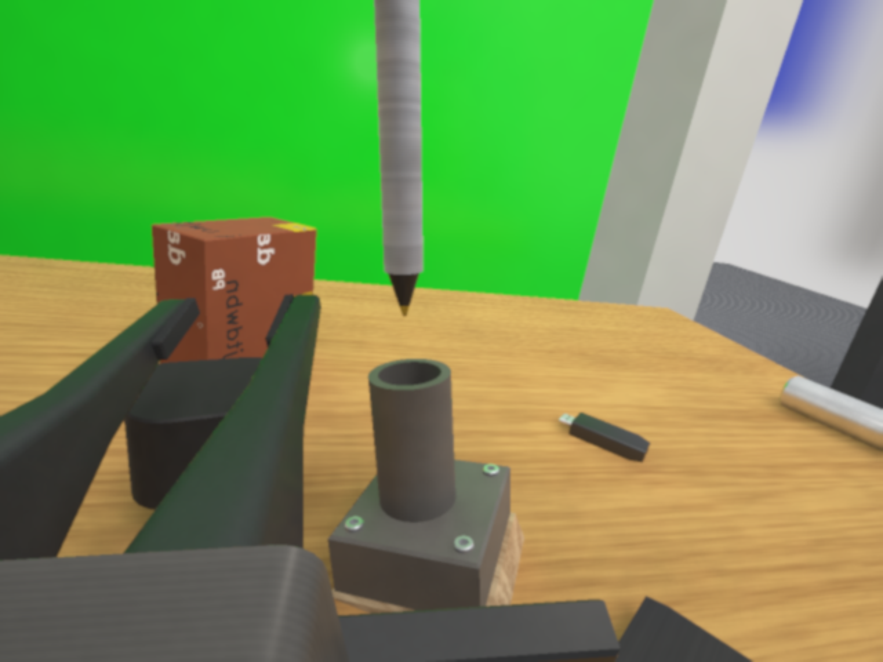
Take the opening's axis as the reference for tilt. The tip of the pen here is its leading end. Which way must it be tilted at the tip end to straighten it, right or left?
right
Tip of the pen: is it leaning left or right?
Left.
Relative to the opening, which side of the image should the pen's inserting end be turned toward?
Right
